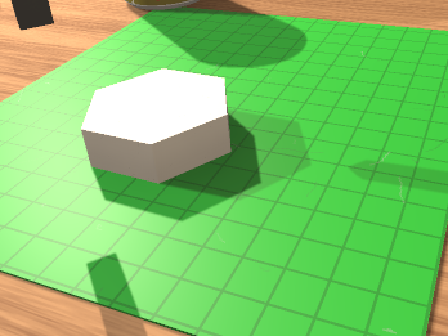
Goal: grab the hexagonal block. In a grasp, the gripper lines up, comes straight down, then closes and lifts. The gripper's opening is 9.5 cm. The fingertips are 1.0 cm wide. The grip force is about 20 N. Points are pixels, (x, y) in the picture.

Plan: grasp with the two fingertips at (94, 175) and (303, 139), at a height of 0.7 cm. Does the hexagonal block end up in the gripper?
No
